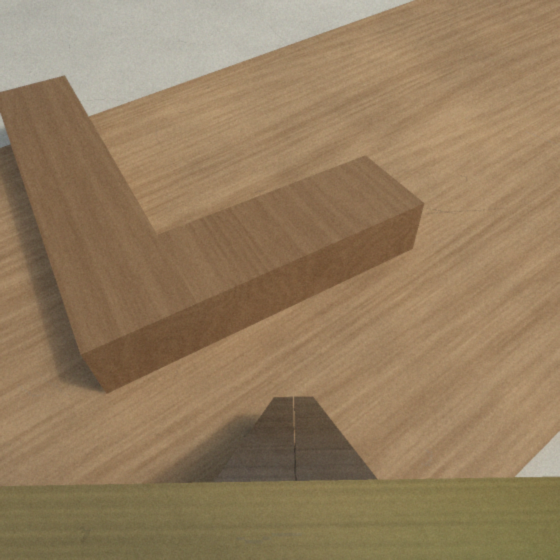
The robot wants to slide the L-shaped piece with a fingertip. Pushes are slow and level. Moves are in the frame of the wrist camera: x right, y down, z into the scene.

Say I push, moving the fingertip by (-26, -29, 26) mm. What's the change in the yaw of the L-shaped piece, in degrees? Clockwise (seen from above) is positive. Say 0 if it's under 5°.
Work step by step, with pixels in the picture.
The push goes from (294, 422) to (198, 288).
In the picture, it goes mostly up.
The center of mass is at (146, 209).
The push's line passes through the center of mass.
Pushing up, through the center of mass, slides it with almost no turn.
Answer: 0
